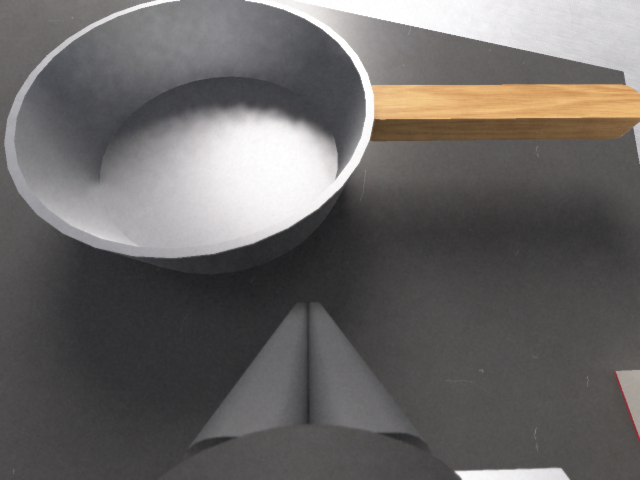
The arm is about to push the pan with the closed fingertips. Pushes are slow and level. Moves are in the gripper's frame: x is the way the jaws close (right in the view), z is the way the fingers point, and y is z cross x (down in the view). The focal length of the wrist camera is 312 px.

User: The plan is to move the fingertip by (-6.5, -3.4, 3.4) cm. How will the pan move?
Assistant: It slides, and turns clockwise by about 25° (seen from above).

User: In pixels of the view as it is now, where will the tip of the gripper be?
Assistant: (164, 214)

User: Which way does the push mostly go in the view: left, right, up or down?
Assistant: left

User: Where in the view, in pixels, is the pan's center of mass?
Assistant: (236, 141)

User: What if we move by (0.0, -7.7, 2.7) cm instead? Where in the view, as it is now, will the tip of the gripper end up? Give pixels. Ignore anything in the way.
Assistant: (307, 115)

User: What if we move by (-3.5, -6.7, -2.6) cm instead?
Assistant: (164, 150)
